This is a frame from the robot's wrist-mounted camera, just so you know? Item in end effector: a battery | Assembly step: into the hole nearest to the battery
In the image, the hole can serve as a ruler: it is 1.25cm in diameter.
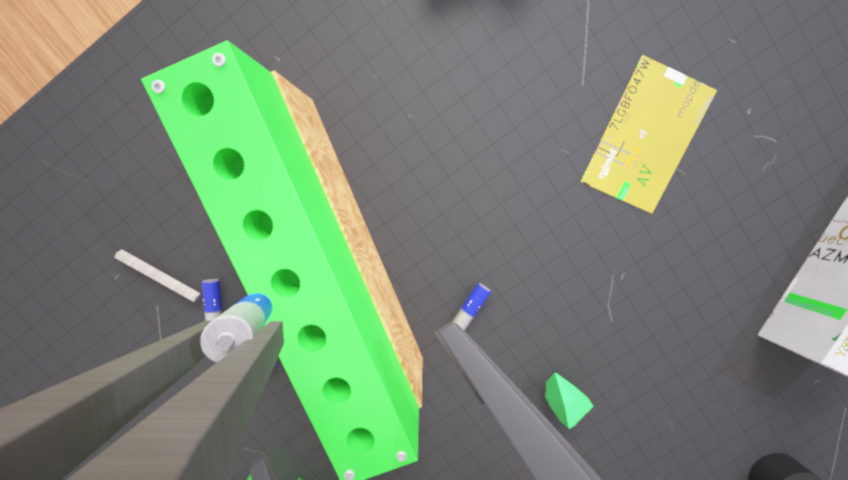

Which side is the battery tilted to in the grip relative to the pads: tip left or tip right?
Left
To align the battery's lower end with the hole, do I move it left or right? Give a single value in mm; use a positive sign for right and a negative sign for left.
-0.1
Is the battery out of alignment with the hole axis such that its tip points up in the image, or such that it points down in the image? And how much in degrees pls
10 degrees down
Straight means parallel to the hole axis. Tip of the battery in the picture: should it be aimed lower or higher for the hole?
higher
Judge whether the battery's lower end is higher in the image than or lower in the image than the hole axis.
Lower
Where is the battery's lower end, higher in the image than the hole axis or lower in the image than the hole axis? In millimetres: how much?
1.5 mm lower
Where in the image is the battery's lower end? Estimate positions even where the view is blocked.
(256, 308)
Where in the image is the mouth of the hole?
(285, 283)
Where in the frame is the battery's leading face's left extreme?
(239, 309)
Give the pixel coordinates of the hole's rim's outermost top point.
(284, 268)
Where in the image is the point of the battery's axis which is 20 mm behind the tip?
(245, 319)
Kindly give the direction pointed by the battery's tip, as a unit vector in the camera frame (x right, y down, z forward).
[-0.30, 0.01, 0.95]
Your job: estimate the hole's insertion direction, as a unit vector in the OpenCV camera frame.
[0.00, -0.16, 0.99]
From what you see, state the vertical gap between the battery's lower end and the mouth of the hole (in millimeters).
26.5
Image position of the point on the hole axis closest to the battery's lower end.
(255, 304)
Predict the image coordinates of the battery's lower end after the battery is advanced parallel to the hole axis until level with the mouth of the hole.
(286, 286)
